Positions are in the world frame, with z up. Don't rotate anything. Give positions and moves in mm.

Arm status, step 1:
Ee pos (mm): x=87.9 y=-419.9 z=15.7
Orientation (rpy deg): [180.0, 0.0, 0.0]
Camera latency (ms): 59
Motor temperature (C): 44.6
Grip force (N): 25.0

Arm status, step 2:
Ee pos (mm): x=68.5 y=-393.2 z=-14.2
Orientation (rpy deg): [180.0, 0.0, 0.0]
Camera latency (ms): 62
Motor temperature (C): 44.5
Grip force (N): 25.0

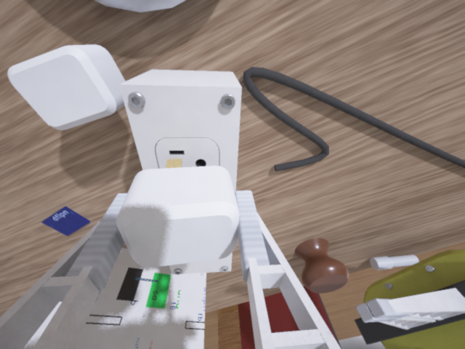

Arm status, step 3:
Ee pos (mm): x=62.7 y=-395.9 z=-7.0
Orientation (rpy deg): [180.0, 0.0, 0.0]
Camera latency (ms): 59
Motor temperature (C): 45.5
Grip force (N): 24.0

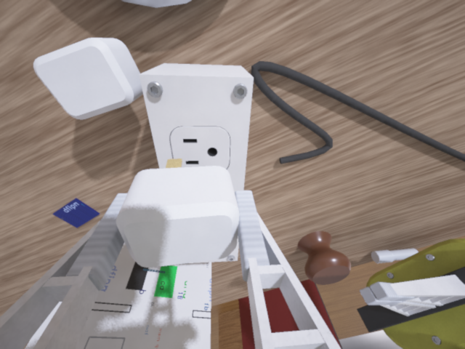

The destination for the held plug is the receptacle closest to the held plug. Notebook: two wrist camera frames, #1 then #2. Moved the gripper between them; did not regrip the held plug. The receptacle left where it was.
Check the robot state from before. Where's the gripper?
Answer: x=62.7 y=-395.9 z=-7.0
